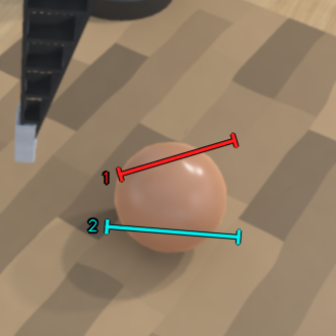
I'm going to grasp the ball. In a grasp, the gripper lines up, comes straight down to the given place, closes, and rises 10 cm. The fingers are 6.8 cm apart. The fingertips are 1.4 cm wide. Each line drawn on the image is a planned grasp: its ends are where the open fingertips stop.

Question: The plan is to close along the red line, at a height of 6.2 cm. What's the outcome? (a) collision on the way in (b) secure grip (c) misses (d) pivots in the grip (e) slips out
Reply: c
